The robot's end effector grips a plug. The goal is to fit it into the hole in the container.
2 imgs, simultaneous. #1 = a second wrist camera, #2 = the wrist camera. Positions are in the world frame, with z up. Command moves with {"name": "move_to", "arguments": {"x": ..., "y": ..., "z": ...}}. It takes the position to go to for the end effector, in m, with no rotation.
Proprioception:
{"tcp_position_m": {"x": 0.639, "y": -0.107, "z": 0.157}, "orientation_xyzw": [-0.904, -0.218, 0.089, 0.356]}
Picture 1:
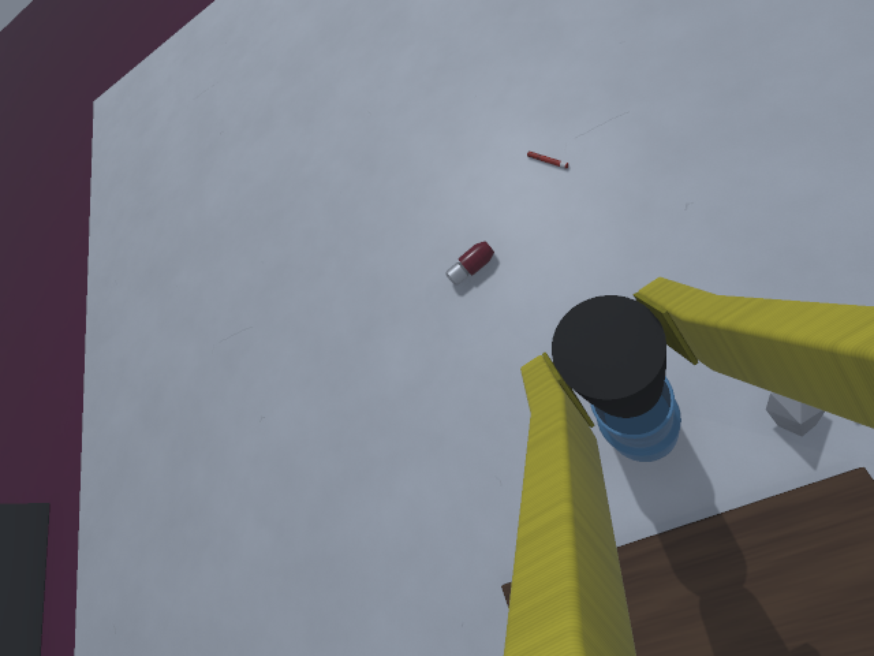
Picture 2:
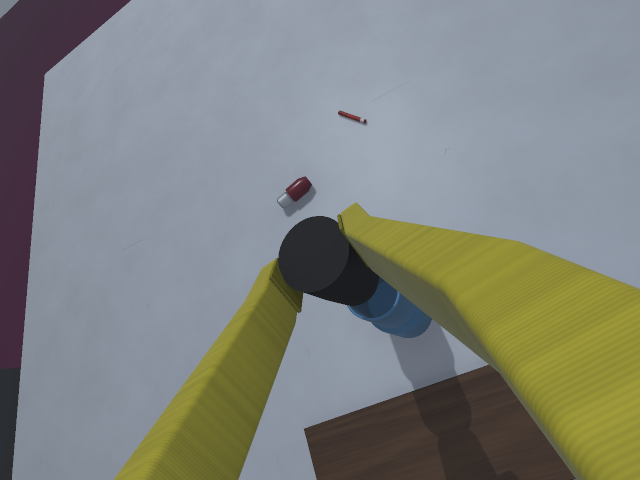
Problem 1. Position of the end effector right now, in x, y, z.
{"x": 0.639, "y": -0.107, "z": 0.157}

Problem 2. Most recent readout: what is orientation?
[-0.904, -0.218, 0.089, 0.356]
